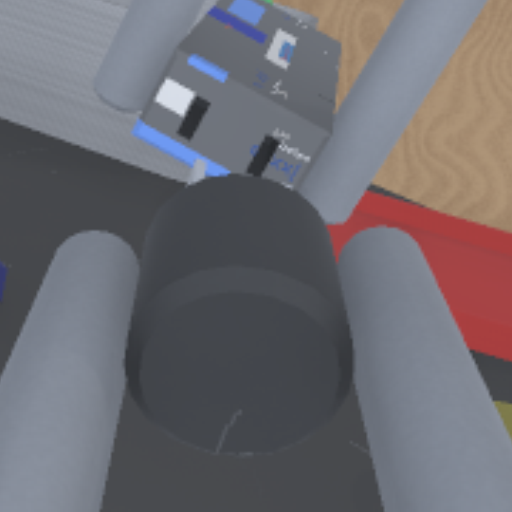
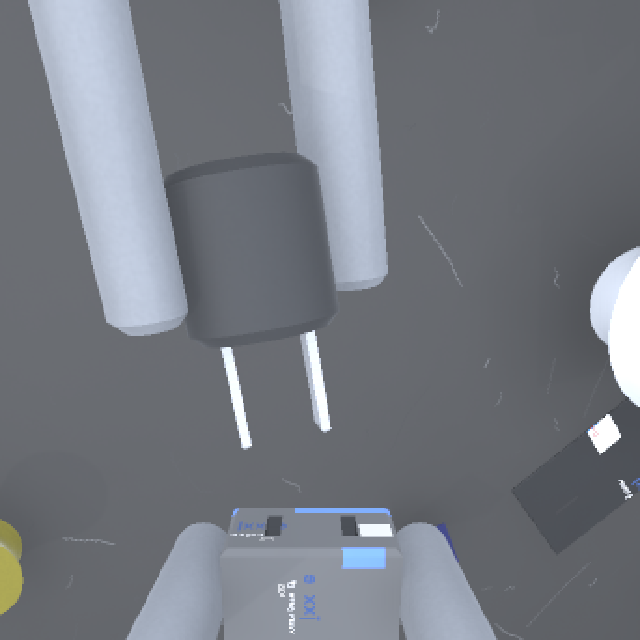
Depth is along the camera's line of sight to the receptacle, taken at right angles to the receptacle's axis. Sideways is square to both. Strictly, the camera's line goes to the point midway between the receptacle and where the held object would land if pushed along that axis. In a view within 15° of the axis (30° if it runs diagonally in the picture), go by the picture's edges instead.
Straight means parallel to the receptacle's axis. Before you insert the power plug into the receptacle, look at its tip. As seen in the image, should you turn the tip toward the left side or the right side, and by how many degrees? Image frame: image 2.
The left side, 9.4 degrees
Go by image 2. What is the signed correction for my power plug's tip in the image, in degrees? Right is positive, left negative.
-9.4°
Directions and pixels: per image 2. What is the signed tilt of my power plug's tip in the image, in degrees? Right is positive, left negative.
9.4°
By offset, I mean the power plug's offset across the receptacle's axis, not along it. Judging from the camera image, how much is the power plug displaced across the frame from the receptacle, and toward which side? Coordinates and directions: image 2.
4.3 mm toward the left
